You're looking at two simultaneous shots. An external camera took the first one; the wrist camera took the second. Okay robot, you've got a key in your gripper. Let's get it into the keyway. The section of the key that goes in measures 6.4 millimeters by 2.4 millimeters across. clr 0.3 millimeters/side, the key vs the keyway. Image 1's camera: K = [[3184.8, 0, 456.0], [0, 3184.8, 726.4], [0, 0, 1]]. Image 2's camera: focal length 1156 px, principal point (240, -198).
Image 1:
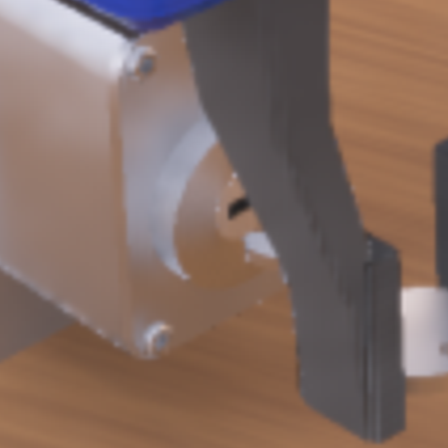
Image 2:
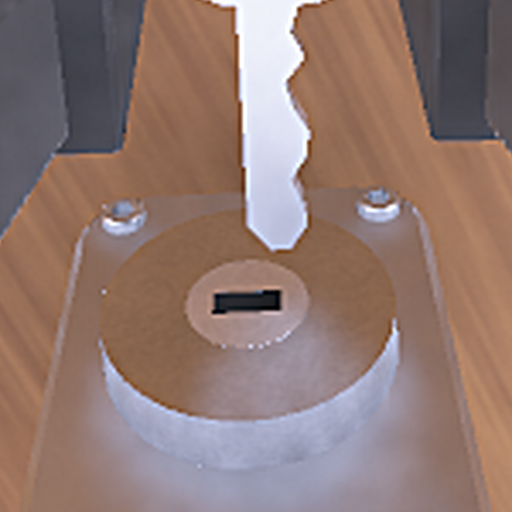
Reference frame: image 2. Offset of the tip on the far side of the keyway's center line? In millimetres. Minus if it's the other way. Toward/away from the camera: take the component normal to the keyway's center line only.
2.7
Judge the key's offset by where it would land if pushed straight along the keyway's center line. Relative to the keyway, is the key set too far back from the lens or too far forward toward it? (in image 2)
Too far back from the lens, 2.7 mm.
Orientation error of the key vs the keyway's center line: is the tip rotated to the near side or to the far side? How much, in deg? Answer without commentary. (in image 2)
Far side, 4°
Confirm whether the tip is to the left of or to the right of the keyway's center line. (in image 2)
Right
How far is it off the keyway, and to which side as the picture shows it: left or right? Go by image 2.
3.8 mm to the right
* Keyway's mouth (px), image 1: (245, 203)
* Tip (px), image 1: (248, 240)
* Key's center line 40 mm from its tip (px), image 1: (424, 341)
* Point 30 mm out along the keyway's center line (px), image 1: (377, 285)
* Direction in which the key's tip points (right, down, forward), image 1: [-0.69, -0.46, 0.56]
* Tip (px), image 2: (280, 241)
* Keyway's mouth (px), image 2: (247, 302)
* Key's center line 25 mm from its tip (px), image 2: (272, 29)
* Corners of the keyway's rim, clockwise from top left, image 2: (213, 293), (281, 290), (282, 310), (212, 314)
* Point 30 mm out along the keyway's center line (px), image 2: (226, 36)
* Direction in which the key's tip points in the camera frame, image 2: [0.04, 0.93, 0.36]
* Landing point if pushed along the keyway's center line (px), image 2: (283, 280)
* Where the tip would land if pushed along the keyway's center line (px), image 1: (228, 227)
